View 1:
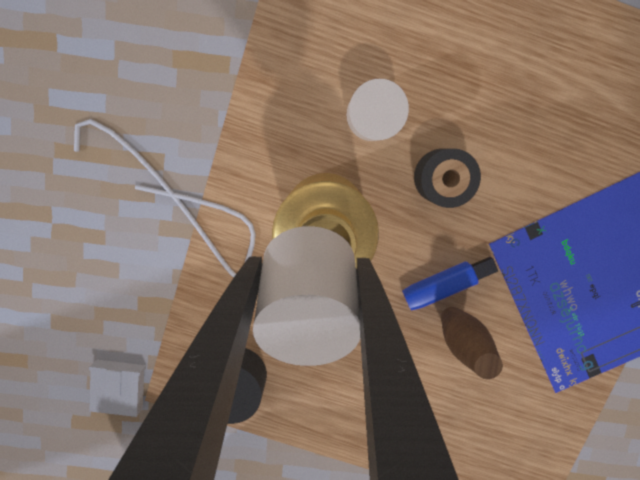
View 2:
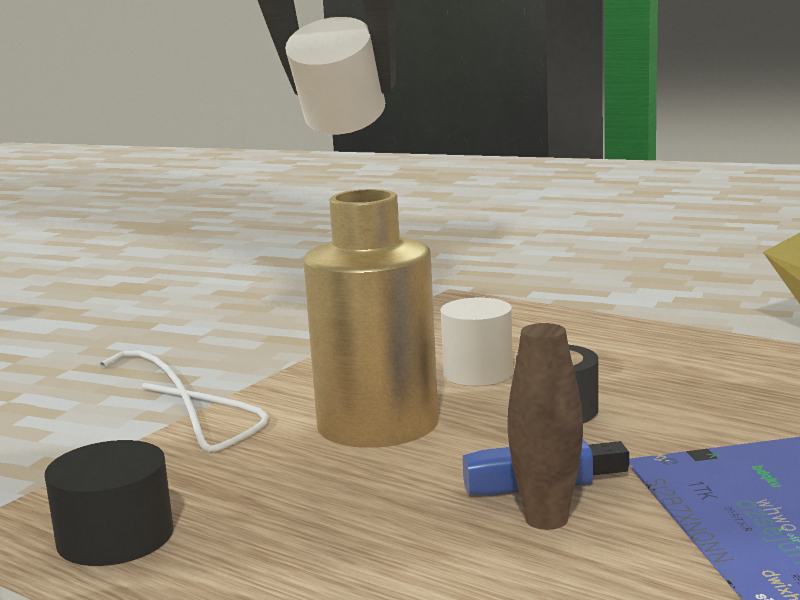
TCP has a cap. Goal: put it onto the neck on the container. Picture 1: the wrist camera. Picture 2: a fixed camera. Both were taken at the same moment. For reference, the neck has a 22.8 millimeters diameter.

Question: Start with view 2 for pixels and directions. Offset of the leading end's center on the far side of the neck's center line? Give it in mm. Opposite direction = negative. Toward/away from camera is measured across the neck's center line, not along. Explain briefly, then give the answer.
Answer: View 2: leading end at (344, 110), neck at (363, 196)
View 1: leading end at (309, 262), neck at (325, 245)
Let g be the gap along the axis, d the offset away from view 2's camera, and s the offset to the right in view 2
s ≈ -4.1 mm
In view 2 it looks 28.5 mm out along the axis: 0.98 g + 0.21 d = 28.5
In view 1 it looks 5.0 mm out along the axis: 0.21 g - 0.92 d - 0.33 s = 5.0
Solving: g = 28.5 mm, d = 2.5 mm
So: 2.5

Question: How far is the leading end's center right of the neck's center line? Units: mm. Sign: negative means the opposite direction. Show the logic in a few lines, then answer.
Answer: Leading end at (344, 110), neck at (363, 196)
Gap along the axis ≈ 28.6 mm
Pushed straight on, it lands at (350, 195)
Its miss has a component of 12.3 px left
Scale that way ≈ 2.99 px/mm
Offset = 12.3 / 2.99 = 4.1 mm
So: -4.1

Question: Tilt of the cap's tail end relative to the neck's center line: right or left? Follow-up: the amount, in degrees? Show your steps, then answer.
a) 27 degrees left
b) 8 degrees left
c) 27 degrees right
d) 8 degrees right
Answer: Leading end at (344, 110)
20 mm back along its center line: (332, 58)
If it were straight, that would be at (340, 47)
The difference has a component of 9.0 px left
At about 3.13 px/mm, that's 9.0 / 3.13 = 2.9 mm
Its tail end leans asin(2.9 / 20) = 8° that way, so its leading end points right
So: b

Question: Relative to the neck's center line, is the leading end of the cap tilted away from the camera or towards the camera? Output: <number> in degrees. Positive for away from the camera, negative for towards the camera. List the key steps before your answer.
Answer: If it were straight, the cap would be seen about 82° from end-on
It's seen about 56° from end-on
Its tail end leans 82 - 56 = 26° towards the camera, so its leading end points away from the camera
So: 26
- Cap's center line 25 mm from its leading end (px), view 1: (307, 327)
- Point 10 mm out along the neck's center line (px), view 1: (325, 251)
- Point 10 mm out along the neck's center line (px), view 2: (361, 166)
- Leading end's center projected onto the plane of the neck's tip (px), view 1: (312, 242)

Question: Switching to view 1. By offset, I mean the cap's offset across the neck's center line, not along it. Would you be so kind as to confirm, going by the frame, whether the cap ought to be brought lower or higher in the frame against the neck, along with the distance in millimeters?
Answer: Lower, 1.0 mm

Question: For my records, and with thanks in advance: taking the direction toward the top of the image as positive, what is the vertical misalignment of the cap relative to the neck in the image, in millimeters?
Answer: +1.0 mm
